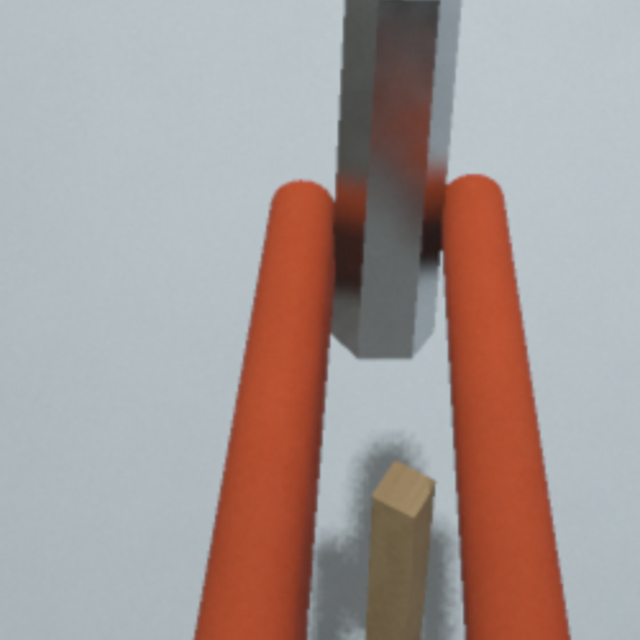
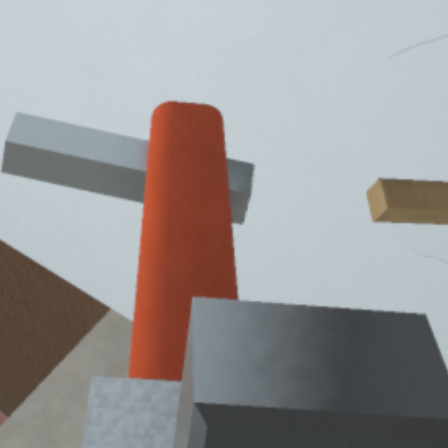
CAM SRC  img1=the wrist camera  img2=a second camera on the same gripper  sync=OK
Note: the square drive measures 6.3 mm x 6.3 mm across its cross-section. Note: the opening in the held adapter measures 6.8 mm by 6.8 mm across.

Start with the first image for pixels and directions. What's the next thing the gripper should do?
Swing the held adapter's rear end 15° toward the viewer, pivoting on its leading end. Turn it 3° clockwise, as seen from its rear end. Move the held adapter 0.41 cm to the right and 0.52 cm toward the viewer. Then push it straight on.
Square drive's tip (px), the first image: (404, 488)
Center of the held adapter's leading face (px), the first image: (381, 334)
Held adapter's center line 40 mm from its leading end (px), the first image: (401, 25)
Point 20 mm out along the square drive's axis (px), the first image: (411, 386)
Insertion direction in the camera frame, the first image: [-0.05, 0.82, 0.57]
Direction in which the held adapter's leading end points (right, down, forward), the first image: [-0.07, 0.94, 0.34]
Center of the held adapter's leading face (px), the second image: (247, 194)
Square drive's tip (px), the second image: (376, 200)
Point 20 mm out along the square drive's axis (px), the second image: (275, 195)
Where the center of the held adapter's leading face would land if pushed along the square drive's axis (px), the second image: (360, 199)
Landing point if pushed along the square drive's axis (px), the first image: (375, 452)
